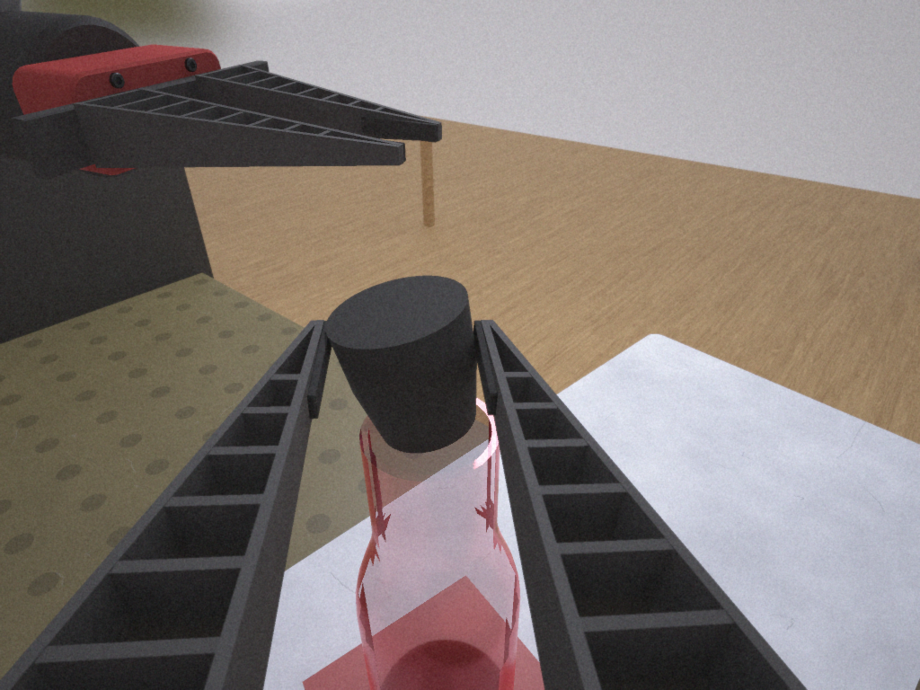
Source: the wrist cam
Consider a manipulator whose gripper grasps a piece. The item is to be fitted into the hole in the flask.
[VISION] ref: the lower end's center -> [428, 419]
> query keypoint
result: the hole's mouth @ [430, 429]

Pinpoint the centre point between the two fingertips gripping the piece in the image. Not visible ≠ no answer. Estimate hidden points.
[403, 330]

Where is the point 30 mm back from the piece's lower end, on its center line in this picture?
[398, 317]

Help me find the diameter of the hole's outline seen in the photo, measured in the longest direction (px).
124 px

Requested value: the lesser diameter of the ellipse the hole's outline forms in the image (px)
82 px

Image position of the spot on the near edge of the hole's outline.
[432, 474]

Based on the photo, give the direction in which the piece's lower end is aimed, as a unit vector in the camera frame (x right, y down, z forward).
[0.19, 0.83, 0.52]

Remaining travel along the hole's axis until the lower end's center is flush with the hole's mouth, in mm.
3 mm

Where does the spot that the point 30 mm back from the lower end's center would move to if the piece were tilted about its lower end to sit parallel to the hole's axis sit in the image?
[423, 316]

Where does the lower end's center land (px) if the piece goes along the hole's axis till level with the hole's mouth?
[428, 429]

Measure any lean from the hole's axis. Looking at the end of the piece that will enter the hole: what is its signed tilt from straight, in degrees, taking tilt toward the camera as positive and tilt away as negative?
2°

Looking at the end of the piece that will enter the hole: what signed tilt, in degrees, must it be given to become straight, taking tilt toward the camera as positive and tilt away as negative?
-2°

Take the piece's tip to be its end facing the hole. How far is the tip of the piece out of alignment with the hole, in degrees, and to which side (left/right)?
10 degrees, right

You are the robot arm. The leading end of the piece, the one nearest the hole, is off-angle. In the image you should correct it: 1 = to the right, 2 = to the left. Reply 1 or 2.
2

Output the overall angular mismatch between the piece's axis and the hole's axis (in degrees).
11 degrees
